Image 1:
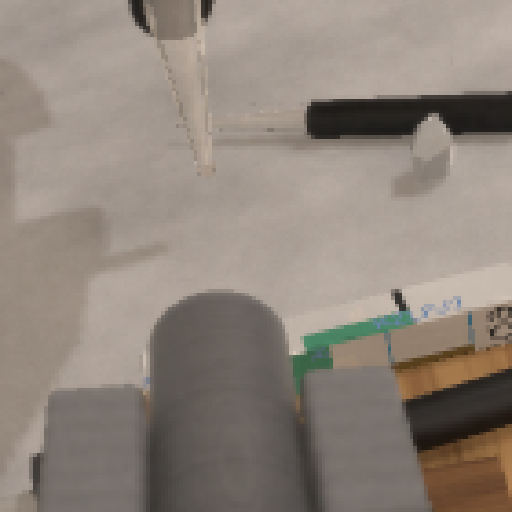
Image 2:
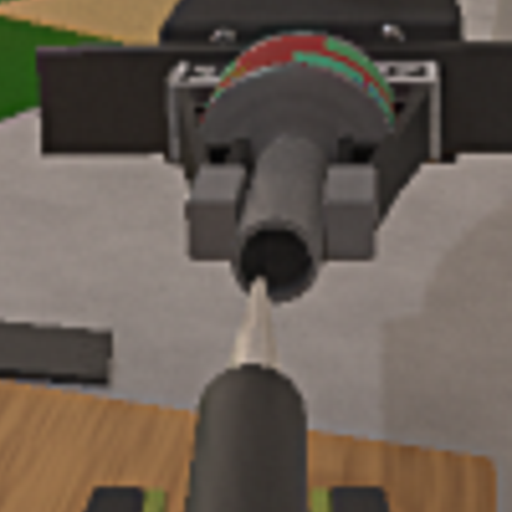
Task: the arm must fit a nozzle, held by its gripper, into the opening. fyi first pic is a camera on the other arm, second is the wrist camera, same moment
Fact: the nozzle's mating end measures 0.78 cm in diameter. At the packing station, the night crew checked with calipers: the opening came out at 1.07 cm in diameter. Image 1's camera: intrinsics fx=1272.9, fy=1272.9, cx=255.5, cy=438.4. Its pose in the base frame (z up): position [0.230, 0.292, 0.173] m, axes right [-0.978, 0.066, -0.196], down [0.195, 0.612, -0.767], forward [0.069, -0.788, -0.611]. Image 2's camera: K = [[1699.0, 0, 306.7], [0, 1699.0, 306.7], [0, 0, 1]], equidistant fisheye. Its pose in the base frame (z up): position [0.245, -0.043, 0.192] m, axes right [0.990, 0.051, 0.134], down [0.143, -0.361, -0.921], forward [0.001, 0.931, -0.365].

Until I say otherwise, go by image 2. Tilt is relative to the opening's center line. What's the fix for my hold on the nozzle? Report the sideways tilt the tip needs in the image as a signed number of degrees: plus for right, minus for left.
3°
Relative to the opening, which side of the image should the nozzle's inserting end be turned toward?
Right
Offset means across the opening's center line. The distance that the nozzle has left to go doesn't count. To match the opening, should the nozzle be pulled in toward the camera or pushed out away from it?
Pushed out
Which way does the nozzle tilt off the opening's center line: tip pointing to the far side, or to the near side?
Far side
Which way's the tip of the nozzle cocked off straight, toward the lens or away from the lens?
Away
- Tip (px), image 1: [206, 170]
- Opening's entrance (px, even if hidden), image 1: [218, 350]
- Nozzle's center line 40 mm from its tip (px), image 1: [175, 20]
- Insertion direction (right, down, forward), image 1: [0.07, 0.62, -0.78]
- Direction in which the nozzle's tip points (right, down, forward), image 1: [0.13, 0.65, -0.75]
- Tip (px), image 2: [259, 284]
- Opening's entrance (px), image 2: [275, 261]
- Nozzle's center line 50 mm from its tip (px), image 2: [251, 426]
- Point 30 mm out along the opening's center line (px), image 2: [260, 335]
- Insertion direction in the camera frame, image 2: [0.05, -0.35, 0.94]
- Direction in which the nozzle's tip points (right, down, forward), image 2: [-0.01, -0.31, 0.95]
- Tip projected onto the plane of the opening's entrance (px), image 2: [272, 225]
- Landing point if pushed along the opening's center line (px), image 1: [217, 300]
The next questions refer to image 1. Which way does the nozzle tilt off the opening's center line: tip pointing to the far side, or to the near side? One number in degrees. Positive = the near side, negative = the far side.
-2
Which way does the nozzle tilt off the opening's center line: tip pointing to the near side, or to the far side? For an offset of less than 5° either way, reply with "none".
none
